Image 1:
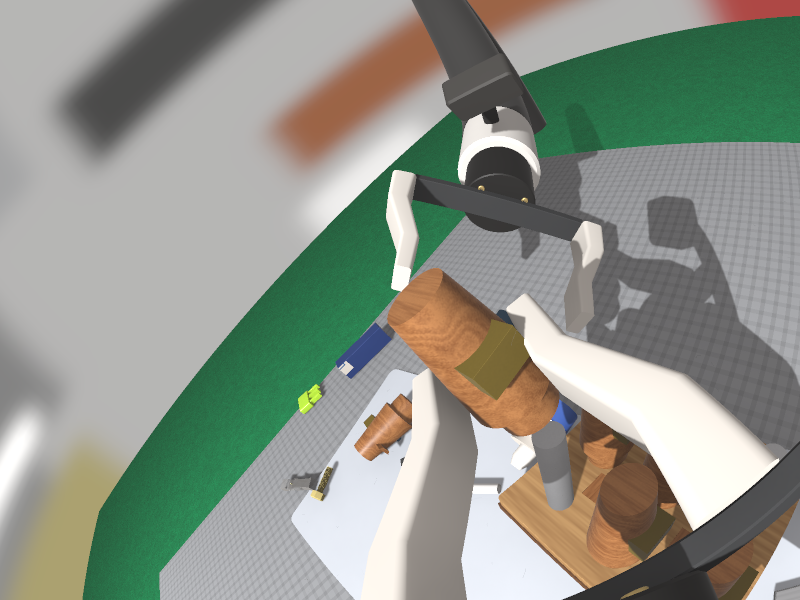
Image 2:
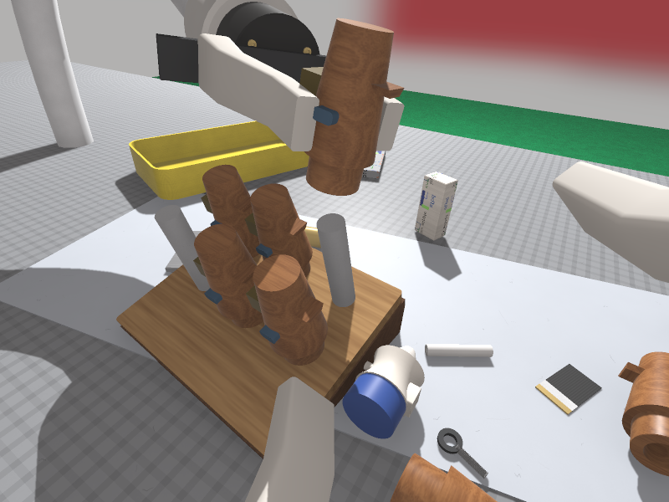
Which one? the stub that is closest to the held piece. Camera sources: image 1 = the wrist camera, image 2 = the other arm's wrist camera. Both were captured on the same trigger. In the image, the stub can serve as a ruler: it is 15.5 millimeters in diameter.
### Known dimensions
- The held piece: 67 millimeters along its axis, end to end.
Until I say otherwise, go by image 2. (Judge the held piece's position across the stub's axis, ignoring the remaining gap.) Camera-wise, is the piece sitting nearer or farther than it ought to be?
farther
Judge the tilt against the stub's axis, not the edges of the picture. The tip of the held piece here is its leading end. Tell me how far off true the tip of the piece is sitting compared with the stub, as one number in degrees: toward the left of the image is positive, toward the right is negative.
18.9°
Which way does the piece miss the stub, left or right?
right
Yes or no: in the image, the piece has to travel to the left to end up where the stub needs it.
Yes
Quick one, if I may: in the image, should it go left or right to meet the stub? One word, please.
left
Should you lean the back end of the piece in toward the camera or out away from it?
toward
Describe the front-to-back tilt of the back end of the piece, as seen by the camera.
Leaning away from the camera
